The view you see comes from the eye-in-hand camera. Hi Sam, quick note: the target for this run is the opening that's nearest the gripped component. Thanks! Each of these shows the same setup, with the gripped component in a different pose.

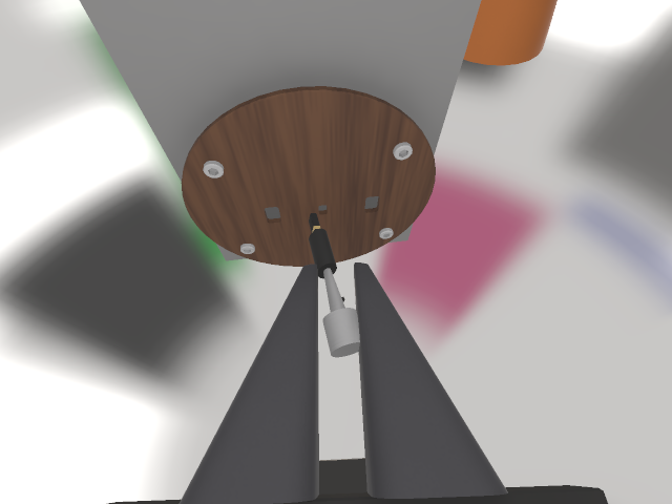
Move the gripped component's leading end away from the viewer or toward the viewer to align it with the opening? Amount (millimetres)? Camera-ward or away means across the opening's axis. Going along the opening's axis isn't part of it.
Toward, 0.1 mm

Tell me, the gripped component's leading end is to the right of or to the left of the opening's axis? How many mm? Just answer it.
Left, 4.2 mm

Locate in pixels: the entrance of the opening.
(322,210)

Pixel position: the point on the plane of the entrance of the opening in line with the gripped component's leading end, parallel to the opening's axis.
(311,211)

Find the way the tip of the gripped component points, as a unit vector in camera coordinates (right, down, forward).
[-0.25, -0.82, 0.52]

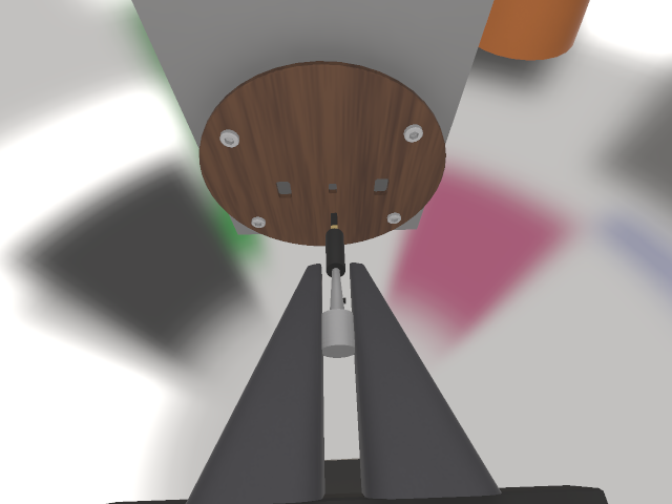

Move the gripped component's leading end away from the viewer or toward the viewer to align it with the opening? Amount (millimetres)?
Toward, 2.6 mm

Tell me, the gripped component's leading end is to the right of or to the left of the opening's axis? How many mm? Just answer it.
Right, 0.1 mm

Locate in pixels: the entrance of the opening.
(332,188)

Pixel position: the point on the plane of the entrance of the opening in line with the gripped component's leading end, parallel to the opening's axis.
(333,193)

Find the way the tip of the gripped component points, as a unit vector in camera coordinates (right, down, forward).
[-0.03, -0.83, 0.56]

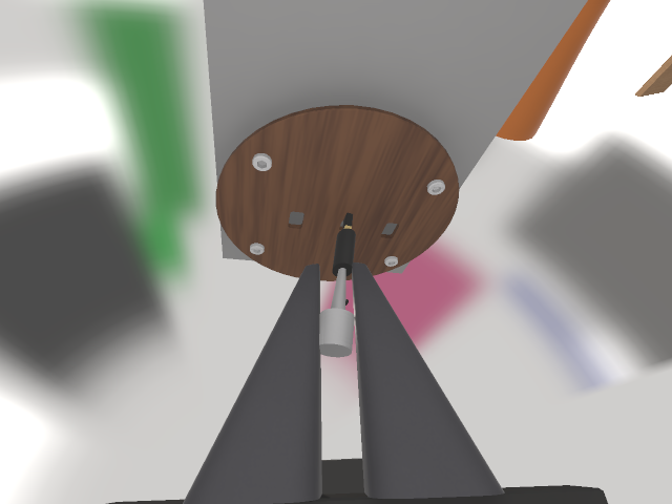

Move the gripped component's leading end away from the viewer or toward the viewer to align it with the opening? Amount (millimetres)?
Away, 5.6 mm

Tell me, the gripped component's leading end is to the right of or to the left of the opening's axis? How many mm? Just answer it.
Right, 1.8 mm

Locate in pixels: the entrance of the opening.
(344,225)

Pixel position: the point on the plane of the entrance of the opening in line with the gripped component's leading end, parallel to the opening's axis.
(348,215)

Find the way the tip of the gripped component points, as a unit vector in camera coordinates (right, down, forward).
[0.11, -0.82, 0.56]

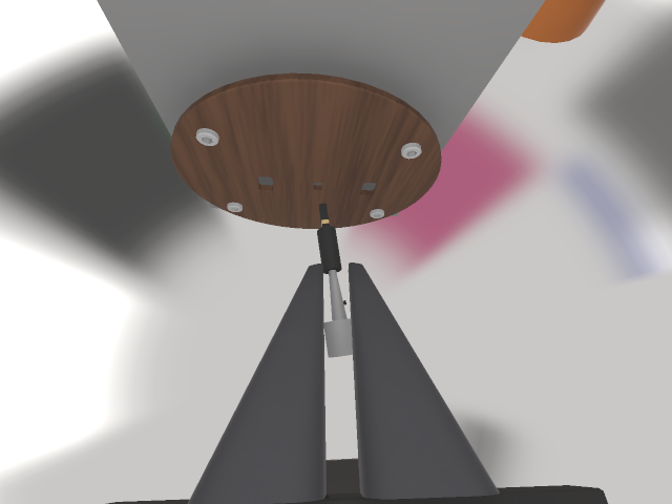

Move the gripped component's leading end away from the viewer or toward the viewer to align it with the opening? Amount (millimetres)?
Away, 0.9 mm

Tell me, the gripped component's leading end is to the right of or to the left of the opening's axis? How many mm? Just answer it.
Right, 1.7 mm

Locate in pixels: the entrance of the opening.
(318,186)

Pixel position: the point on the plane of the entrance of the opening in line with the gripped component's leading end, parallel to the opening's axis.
(322,185)

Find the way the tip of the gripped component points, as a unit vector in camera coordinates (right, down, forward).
[-0.15, -0.96, 0.24]

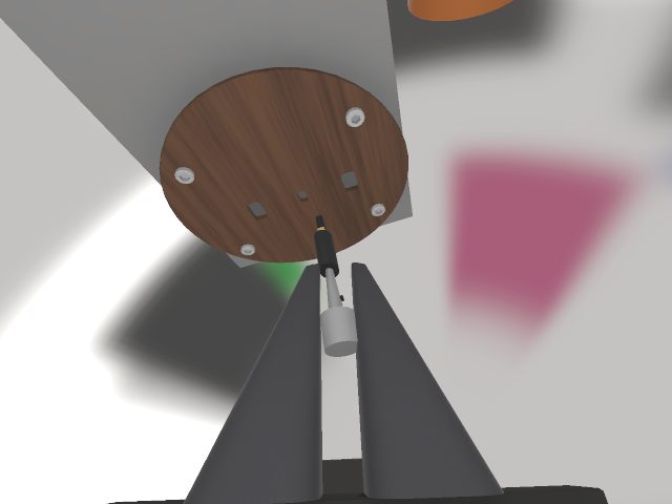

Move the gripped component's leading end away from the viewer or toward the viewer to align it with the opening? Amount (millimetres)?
Toward, 4.2 mm

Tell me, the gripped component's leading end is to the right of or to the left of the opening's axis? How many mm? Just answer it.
Right, 5.0 mm

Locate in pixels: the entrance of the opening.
(302,196)

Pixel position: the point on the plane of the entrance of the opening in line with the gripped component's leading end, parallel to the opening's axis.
(317,202)

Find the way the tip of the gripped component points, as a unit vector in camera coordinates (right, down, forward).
[-0.16, -0.79, 0.59]

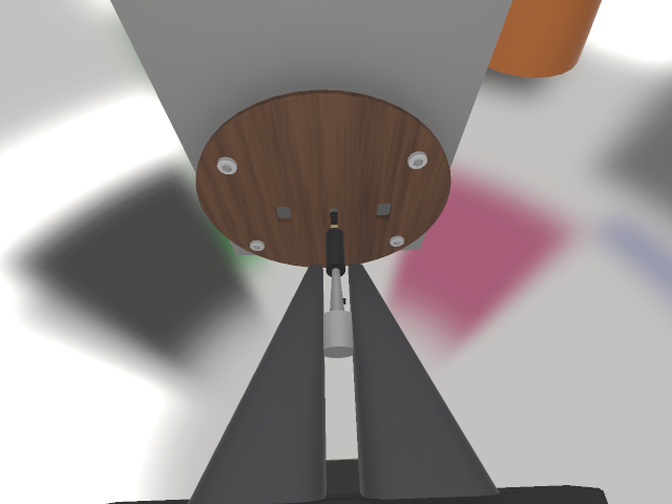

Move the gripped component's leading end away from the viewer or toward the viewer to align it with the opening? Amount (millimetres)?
0.0 mm

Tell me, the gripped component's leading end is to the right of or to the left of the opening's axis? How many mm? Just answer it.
0.0 mm

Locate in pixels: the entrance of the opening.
(333,213)

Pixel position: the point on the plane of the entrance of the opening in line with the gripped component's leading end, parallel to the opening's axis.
(333,213)

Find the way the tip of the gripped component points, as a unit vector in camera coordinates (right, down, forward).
[-0.03, -0.84, 0.53]

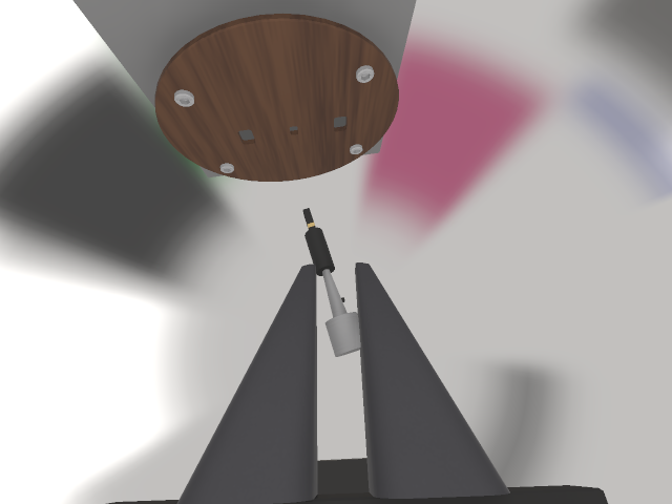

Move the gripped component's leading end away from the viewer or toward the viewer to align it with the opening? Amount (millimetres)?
Away, 3.9 mm

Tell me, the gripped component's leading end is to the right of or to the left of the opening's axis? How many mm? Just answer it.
0.0 mm

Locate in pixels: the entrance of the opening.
(294,130)

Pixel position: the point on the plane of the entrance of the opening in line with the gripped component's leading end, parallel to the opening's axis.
(293,124)

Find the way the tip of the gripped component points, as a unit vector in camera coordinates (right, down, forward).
[-0.31, -0.89, 0.34]

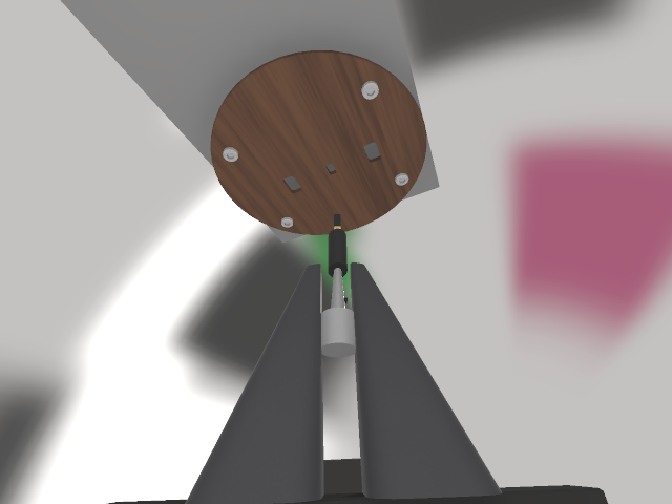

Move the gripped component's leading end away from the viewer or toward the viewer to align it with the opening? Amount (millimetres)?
0.0 mm

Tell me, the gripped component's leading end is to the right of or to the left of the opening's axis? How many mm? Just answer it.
0.0 mm

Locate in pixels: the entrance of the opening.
(331,169)

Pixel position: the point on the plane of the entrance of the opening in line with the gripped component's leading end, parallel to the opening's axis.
(331,169)

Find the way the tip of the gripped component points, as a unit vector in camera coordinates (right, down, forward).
[-0.01, -0.81, 0.59]
